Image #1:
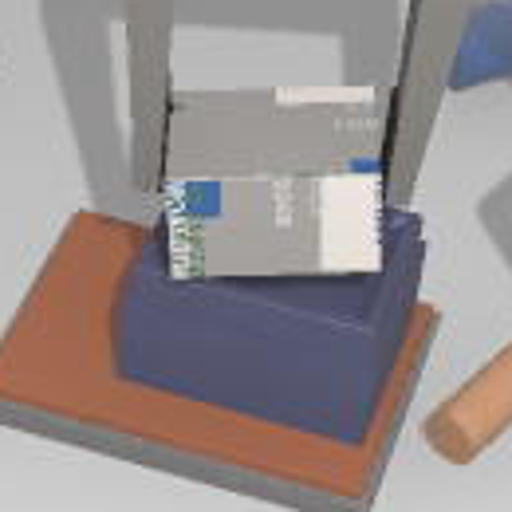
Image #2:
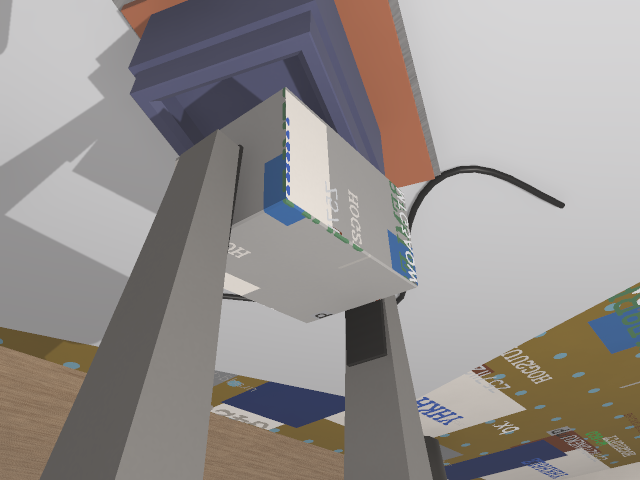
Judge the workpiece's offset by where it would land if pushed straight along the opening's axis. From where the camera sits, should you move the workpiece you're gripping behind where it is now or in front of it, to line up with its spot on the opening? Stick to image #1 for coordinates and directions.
Behind

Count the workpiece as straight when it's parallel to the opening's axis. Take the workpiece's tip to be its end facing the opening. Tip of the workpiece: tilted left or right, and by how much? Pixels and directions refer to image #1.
Right by 7°

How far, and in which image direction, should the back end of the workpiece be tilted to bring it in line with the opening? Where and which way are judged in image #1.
7° to the right

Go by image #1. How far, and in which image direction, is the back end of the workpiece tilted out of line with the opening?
7° to the left

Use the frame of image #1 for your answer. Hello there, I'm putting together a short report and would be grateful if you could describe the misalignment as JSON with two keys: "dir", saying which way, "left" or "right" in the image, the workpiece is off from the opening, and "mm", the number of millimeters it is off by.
{"dir": "left", "mm": 2.1}

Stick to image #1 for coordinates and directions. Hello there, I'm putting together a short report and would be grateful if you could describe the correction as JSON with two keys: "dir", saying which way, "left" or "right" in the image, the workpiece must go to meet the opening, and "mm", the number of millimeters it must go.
{"dir": "right", "mm": 2.1}

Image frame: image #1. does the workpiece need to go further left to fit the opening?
no

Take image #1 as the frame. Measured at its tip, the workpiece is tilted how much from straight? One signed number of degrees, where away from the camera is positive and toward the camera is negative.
-2°

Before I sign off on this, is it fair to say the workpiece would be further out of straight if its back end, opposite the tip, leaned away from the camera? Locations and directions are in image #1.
Yes

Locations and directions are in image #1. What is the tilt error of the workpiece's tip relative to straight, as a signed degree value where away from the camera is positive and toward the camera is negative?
-2°

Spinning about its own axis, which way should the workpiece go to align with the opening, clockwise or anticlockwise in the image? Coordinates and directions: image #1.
It should go clockwise.
